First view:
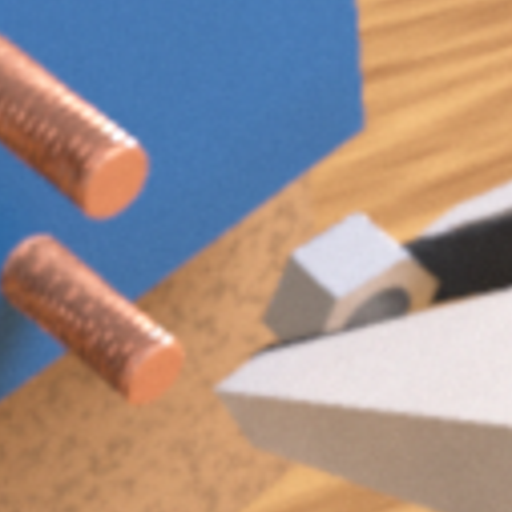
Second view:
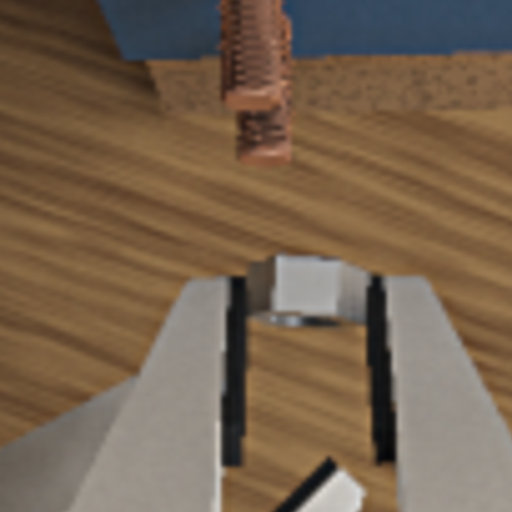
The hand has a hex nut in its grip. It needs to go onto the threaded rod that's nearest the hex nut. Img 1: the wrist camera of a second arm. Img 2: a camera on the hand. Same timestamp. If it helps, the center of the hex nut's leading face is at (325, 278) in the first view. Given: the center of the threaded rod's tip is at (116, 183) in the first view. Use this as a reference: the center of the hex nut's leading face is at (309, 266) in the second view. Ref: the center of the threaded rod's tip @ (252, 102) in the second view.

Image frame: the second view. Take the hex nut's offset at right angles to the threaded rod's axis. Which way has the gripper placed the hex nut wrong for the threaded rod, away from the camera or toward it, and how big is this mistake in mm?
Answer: Away from the camera, 1 mm.

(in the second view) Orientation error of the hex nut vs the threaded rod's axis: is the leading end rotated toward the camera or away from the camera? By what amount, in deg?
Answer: 0°

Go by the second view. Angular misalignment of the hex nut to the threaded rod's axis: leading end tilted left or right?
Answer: right

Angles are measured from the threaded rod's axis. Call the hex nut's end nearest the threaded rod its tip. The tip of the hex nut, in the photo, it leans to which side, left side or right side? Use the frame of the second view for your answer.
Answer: right

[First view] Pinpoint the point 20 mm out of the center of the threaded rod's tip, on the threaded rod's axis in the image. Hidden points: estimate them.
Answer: (321, 349)

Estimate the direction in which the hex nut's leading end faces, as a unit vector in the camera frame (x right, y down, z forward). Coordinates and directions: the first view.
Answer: [-0.65, -0.64, 0.41]

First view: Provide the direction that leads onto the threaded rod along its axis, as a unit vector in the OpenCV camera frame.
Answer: [-0.71, -0.60, 0.38]

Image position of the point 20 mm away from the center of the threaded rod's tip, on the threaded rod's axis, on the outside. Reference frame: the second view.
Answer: (253, 318)

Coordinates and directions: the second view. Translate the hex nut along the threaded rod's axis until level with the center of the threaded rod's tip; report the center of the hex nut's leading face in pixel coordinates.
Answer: (307, 106)

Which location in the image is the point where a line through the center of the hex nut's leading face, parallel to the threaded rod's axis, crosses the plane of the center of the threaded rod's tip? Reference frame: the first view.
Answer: (174, 159)

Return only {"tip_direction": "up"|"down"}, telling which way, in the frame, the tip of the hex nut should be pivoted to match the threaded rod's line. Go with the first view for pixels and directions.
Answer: {"tip_direction": "down"}

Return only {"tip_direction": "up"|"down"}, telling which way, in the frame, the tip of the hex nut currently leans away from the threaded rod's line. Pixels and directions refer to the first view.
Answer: {"tip_direction": "up"}
